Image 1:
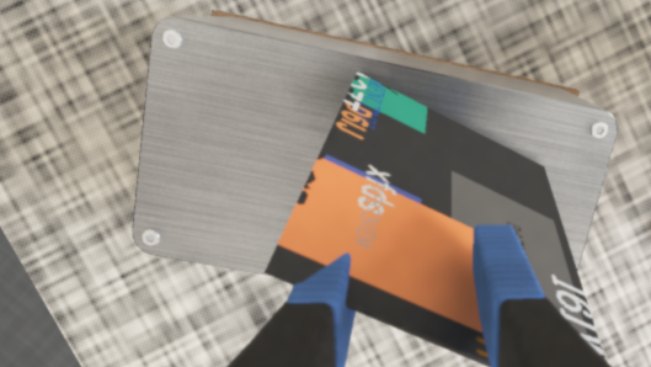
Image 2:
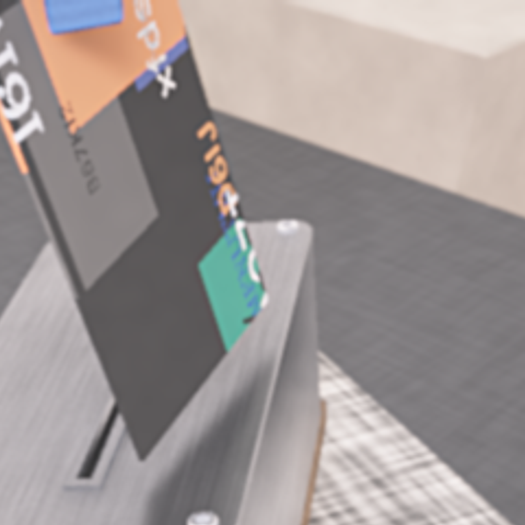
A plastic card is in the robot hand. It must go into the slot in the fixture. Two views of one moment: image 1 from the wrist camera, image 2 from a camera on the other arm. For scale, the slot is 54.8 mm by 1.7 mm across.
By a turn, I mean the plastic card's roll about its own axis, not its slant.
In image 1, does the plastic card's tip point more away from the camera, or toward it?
away
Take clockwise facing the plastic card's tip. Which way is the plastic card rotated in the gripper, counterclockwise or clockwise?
counterclockwise
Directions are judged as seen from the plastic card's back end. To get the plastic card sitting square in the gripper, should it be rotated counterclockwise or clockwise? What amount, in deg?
counterclockwise, 27 deg
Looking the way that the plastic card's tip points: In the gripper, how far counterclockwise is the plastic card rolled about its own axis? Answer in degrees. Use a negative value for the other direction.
-27
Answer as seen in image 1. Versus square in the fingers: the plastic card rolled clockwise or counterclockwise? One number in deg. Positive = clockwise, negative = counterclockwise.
27
